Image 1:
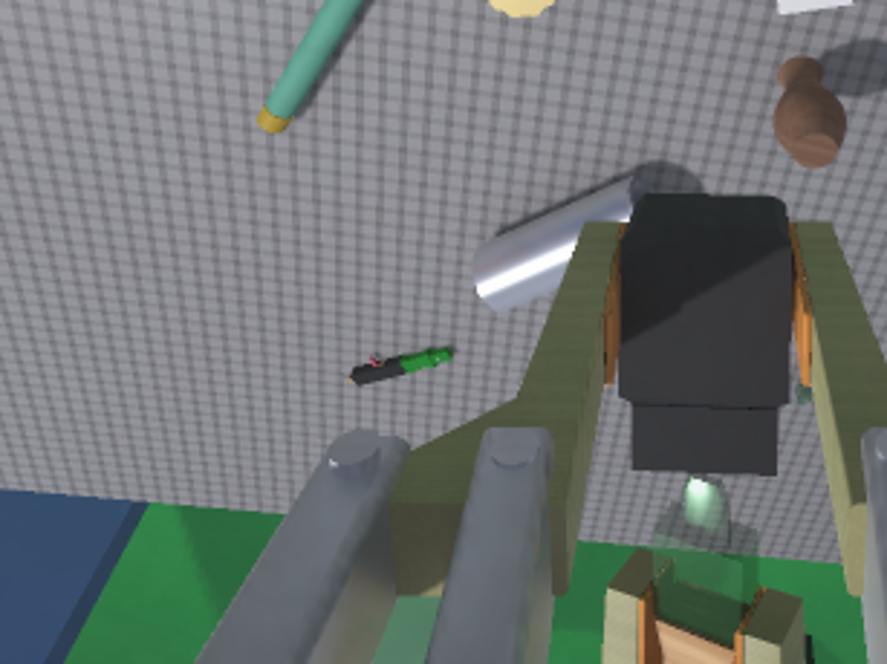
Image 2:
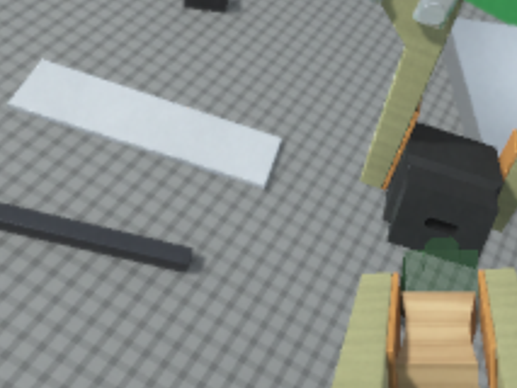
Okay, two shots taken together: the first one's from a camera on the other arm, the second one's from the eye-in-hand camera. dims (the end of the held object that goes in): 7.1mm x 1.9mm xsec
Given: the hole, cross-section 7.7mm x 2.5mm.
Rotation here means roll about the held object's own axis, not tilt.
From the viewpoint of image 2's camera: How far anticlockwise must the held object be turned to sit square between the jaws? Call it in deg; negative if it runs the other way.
0
